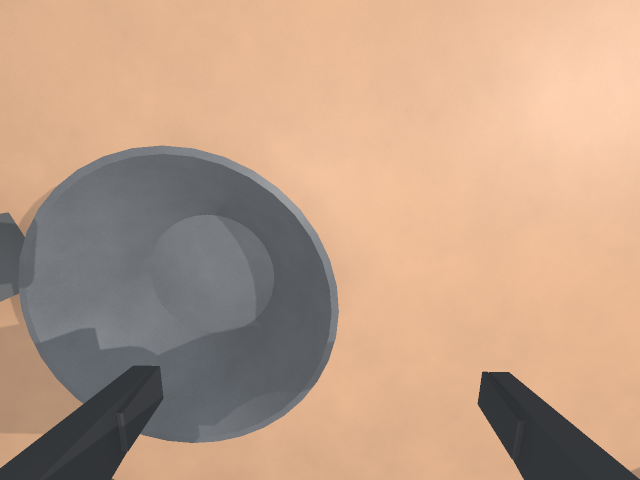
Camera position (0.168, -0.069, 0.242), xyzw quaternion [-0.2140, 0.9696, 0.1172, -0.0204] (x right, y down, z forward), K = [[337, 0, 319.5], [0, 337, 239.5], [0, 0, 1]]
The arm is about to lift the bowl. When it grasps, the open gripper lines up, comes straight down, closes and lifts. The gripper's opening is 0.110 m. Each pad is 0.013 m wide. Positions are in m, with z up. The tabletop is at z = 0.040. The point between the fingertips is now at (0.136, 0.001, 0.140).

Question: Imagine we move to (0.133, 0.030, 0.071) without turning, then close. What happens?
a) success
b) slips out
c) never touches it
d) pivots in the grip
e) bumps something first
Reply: d

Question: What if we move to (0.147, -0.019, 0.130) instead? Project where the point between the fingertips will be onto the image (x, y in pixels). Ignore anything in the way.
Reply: (319, 311)

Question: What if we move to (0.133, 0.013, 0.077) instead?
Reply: (317, 328)

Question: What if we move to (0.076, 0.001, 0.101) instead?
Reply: (437, 379)

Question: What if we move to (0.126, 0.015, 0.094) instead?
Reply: (328, 354)
